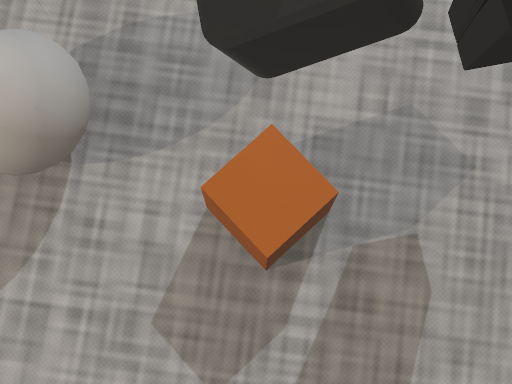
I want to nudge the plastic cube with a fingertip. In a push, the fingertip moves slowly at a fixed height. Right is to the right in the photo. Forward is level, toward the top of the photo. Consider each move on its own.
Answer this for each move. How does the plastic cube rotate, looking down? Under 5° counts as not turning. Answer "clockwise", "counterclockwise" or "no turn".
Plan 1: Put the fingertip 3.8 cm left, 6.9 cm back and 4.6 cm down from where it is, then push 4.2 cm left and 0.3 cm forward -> clockwise
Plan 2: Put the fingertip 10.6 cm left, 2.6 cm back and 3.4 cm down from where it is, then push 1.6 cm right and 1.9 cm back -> counterclockwise
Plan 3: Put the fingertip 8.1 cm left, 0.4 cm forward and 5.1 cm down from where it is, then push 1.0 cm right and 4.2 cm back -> clockwise
